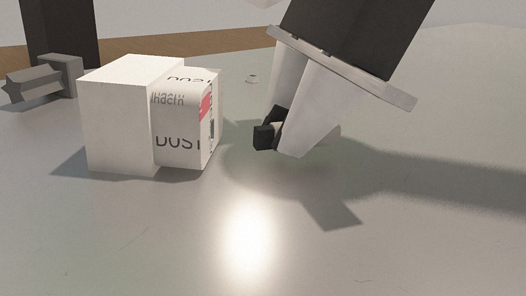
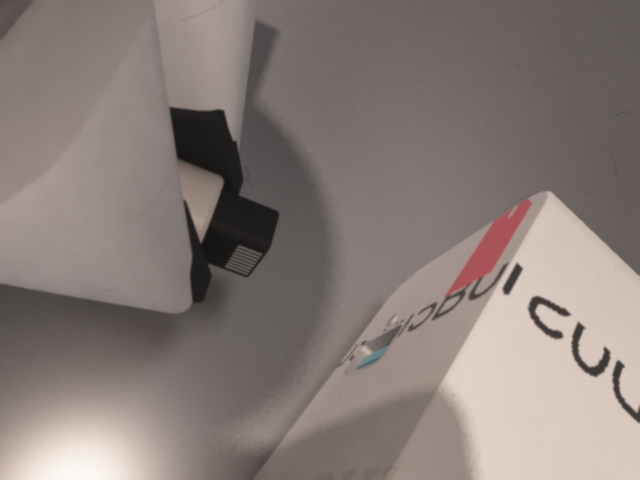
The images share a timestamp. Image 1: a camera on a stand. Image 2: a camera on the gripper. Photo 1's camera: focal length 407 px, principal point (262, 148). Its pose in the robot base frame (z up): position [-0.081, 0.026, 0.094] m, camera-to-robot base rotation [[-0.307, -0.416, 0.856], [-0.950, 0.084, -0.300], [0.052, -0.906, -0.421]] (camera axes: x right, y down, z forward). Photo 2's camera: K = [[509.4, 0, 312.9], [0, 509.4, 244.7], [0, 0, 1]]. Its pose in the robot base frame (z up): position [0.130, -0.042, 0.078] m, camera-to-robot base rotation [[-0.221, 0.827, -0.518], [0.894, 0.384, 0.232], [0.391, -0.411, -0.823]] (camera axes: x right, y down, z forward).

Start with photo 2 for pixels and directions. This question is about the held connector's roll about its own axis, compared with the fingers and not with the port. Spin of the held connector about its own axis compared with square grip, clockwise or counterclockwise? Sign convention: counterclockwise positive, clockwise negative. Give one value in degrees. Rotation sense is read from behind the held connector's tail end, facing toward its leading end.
0

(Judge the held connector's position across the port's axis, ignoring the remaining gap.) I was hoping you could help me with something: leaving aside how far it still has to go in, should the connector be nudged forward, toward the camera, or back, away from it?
forward

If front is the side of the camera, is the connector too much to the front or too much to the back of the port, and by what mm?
Too much to the back, 1.6 mm.

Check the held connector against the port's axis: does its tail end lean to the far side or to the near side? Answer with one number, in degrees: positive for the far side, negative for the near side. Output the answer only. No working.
-14

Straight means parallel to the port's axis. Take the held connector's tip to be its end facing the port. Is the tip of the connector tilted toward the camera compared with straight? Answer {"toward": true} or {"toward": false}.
{"toward": false}
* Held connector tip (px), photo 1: (255, 138)
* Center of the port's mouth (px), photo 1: (212, 131)
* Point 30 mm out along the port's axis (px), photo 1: (272, 137)
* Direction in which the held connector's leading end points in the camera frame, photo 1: [-0.94, 0.10, -0.33]
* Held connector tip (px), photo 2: (263, 245)
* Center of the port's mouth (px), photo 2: (372, 350)
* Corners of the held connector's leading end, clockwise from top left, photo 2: (281, 208), (270, 249), (246, 280), (257, 243)
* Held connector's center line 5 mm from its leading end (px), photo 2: (231, 233)
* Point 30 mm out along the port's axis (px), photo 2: (221, 206)
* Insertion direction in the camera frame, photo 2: [0.72, 0.69, 0.00]
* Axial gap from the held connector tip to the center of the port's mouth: 21.8 mm
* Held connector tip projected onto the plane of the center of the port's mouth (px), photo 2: (370, 348)
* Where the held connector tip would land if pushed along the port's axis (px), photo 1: (211, 134)
